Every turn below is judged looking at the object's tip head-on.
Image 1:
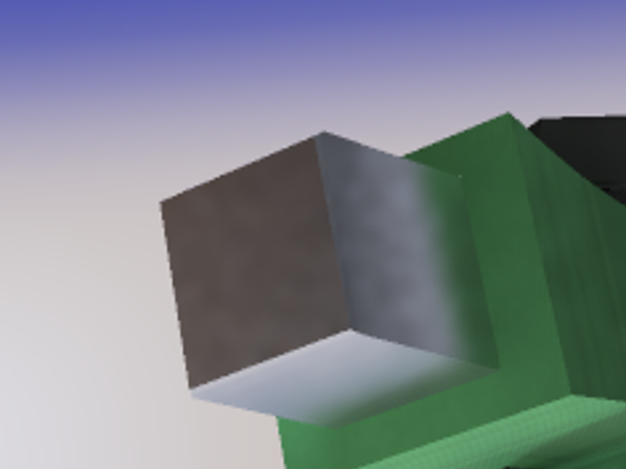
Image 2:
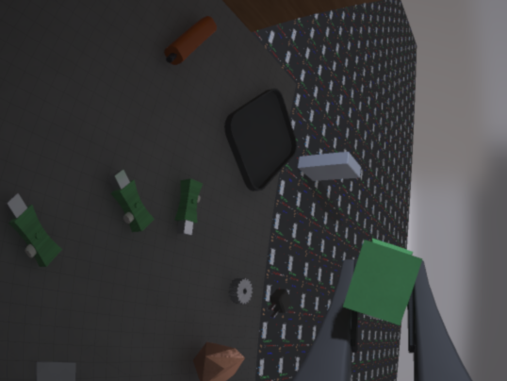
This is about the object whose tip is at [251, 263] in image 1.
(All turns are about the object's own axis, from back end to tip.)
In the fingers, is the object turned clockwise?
no
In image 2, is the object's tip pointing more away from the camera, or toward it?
away
